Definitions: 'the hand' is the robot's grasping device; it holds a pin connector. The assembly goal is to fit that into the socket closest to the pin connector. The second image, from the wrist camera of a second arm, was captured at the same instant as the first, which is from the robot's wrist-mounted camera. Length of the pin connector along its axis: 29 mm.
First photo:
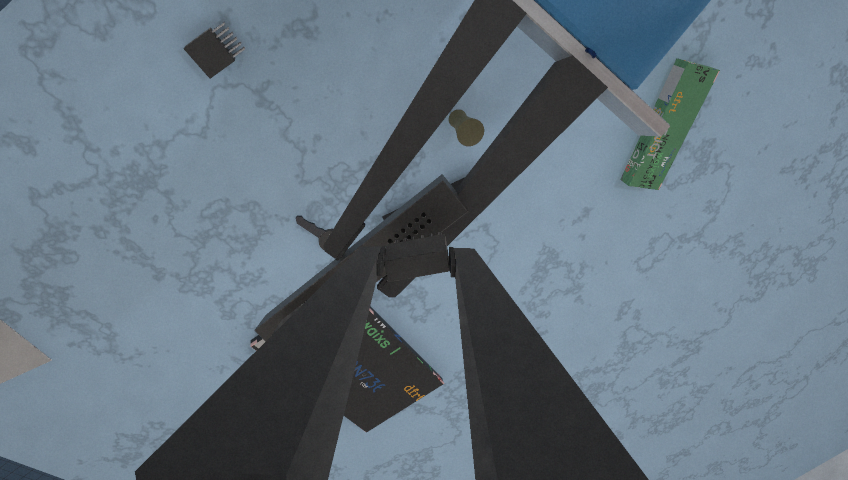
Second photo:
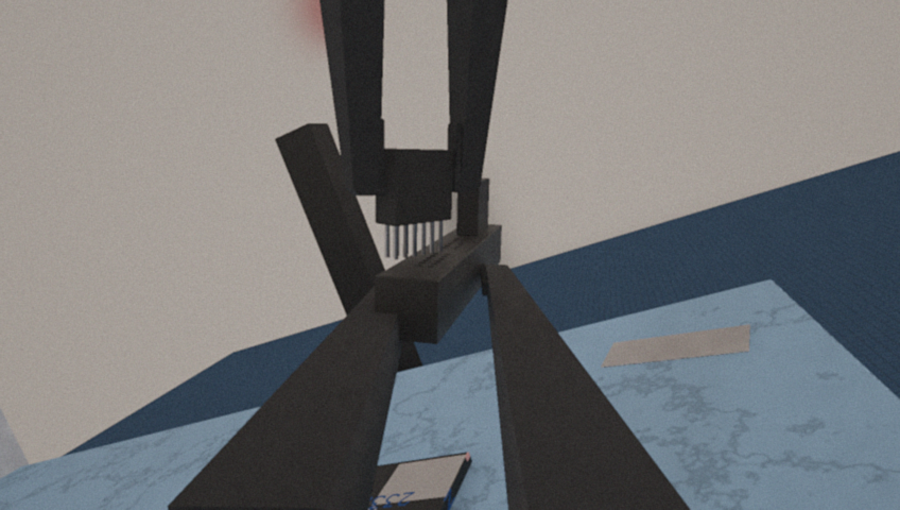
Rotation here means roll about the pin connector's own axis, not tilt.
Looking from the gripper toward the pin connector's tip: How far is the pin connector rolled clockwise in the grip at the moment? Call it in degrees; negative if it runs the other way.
-11.8
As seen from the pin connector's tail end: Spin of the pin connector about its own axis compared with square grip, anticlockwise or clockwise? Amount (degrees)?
anticlockwise, 11.8°
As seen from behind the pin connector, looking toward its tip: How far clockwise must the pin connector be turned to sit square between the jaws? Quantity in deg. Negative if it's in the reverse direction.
+11.8
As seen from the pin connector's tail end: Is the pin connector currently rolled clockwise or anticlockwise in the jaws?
anticlockwise
